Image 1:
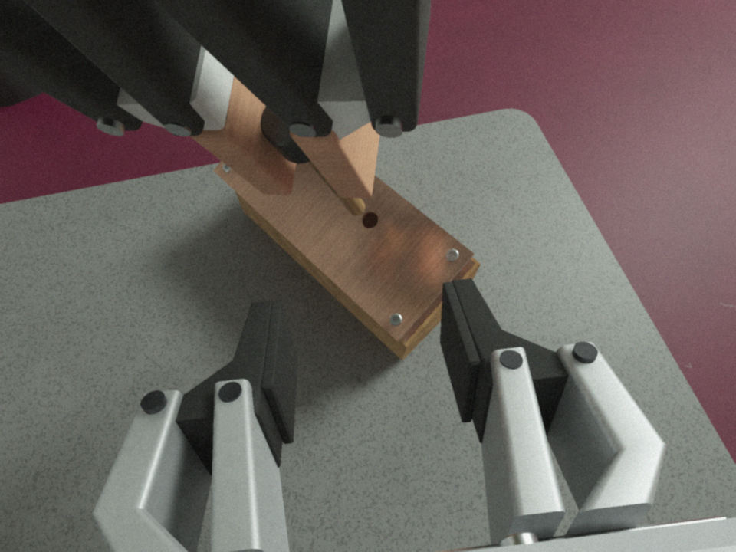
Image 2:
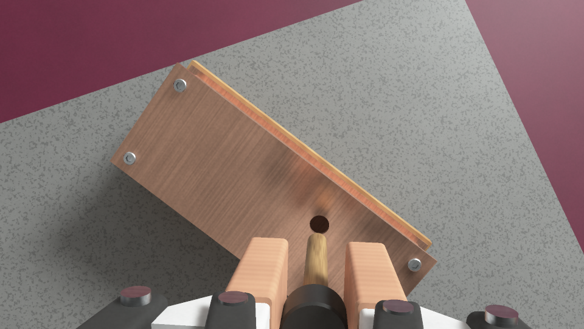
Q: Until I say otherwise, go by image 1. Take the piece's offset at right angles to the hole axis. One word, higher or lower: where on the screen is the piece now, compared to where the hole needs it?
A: lower

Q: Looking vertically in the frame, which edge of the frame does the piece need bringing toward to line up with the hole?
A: The top edge

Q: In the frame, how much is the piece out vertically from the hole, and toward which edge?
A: 1 mm, toward the bottom edge
